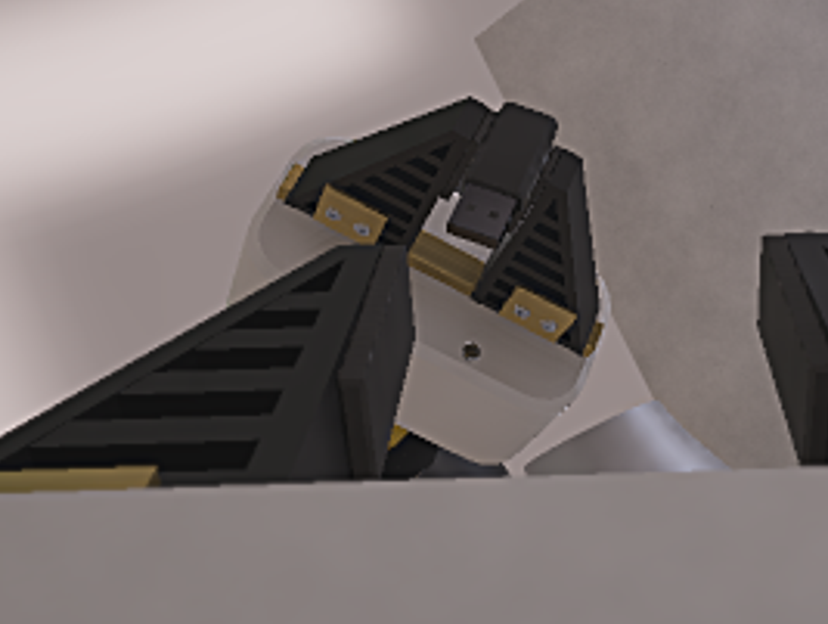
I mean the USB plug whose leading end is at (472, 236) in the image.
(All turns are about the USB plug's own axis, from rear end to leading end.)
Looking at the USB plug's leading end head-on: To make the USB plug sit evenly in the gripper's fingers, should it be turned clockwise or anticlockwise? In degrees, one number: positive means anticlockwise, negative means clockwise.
-15
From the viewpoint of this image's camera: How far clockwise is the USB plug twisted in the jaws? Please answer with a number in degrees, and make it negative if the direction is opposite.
-15
